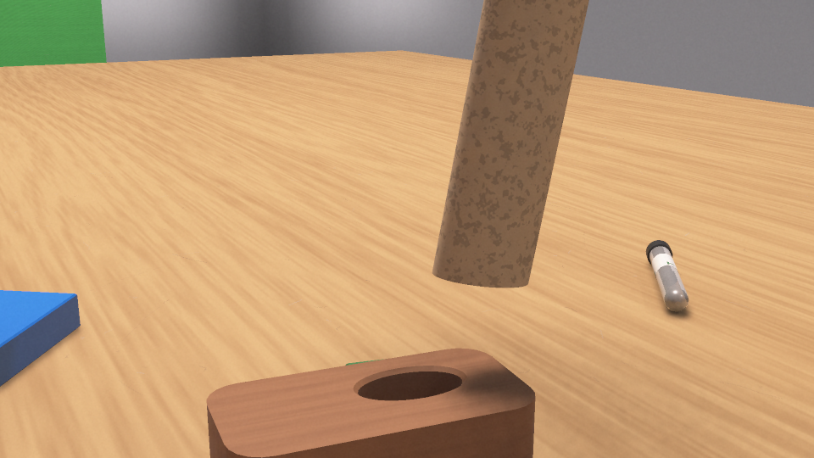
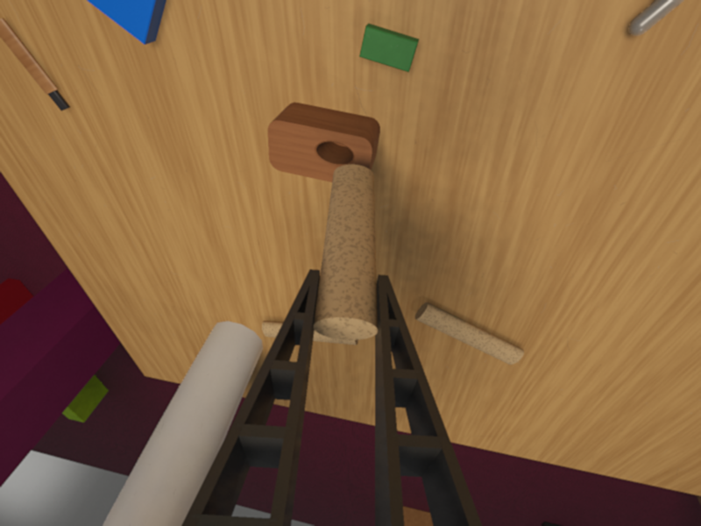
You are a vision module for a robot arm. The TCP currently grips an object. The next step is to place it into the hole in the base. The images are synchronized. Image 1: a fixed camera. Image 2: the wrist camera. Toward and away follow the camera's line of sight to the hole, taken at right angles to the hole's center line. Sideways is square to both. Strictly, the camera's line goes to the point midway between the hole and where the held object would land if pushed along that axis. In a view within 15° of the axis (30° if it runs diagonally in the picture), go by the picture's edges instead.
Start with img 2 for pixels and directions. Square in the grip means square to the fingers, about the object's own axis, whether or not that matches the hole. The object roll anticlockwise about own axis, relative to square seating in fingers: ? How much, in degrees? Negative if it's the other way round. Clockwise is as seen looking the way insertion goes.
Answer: 0
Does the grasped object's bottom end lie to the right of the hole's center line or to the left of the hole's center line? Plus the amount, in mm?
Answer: 16.4 mm right
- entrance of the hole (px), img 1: (410, 382)
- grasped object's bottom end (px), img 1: (480, 277)
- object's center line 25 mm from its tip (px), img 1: (502, 170)
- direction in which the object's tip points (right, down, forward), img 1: [-0.18, 0.96, 0.21]
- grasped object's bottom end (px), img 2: (353, 175)
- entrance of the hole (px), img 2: (334, 153)
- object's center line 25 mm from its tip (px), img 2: (352, 199)
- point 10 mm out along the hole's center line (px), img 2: (330, 160)
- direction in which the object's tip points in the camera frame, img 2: [0.03, -0.70, 0.71]
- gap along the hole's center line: 22.5 mm
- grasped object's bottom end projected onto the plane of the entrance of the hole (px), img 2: (361, 158)
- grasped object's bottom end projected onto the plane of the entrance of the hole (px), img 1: (478, 369)
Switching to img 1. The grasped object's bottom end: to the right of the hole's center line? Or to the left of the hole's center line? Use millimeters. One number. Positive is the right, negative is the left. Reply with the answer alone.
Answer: 15.6
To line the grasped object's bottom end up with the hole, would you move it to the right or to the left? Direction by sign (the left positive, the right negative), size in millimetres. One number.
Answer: 15.6
